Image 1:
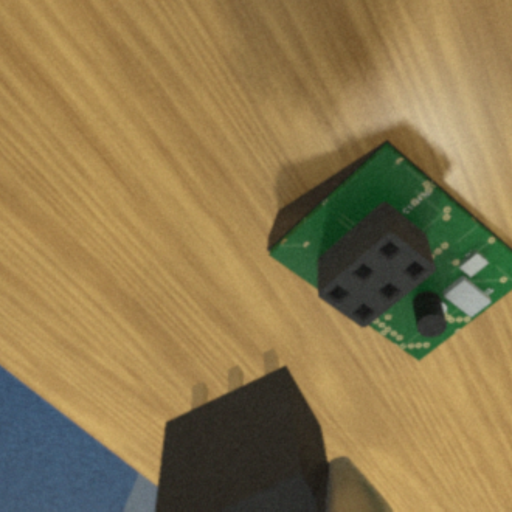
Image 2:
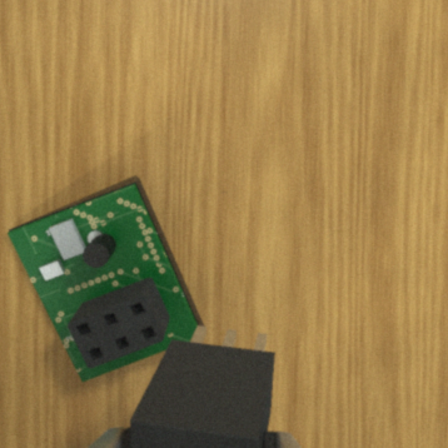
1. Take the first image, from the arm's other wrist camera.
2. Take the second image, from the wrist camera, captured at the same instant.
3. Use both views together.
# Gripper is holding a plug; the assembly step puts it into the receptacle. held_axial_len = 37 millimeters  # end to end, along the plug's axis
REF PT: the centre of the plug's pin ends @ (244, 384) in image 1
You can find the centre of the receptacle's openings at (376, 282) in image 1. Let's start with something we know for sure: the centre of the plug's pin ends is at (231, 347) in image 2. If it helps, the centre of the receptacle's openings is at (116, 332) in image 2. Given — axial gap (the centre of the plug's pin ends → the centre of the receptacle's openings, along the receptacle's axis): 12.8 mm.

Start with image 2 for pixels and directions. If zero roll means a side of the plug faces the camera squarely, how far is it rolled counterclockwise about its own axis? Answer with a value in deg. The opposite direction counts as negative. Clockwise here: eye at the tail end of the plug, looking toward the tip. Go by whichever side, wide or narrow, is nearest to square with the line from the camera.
13.4
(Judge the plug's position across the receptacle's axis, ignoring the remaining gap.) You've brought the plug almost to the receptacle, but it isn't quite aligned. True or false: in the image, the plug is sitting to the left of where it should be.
False
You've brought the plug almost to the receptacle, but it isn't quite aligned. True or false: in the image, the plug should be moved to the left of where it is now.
True
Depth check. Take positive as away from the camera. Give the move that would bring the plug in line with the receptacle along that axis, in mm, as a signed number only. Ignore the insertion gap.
+10.3
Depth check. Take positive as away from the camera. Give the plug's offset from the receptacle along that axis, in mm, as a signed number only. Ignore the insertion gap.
-10.3
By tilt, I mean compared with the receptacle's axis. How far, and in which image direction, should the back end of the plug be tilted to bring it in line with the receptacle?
8.6° to the right
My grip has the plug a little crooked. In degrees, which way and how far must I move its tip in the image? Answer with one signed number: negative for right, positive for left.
8.6°
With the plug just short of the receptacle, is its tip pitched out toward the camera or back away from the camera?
Out toward the camera
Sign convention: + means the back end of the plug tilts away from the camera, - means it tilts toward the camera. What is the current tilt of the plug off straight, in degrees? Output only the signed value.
+7.2
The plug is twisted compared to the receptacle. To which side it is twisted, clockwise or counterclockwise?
Clockwise
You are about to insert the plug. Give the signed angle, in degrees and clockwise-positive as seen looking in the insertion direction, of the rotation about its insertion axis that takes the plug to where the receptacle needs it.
-24.2°
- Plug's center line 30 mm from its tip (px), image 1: (248, 504)
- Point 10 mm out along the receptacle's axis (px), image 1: (381, 313)
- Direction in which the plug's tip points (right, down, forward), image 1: [-0.19, -0.31, 0.93]
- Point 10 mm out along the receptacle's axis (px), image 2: (106, 352)
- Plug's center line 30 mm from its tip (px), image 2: (201, 436)
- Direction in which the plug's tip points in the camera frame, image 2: [0.10, -0.25, 0.96]
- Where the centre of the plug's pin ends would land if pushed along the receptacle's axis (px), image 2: (232, 322)
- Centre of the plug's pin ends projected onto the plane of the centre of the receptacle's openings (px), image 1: (249, 340)
